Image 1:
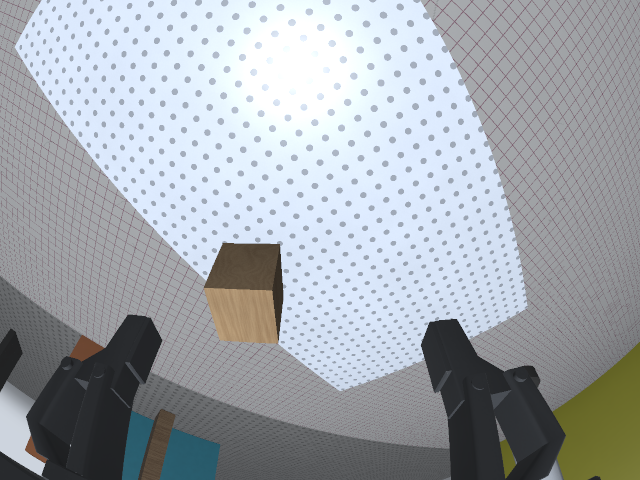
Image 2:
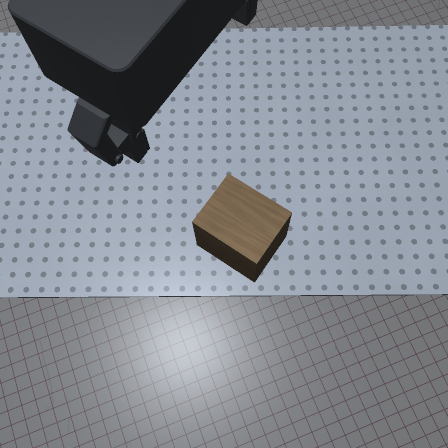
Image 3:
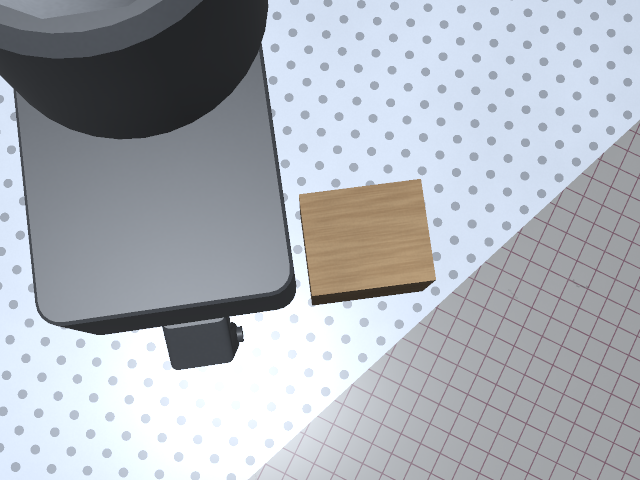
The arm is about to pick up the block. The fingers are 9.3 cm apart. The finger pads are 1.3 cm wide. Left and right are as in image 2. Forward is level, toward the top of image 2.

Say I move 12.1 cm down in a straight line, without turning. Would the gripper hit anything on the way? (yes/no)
yes
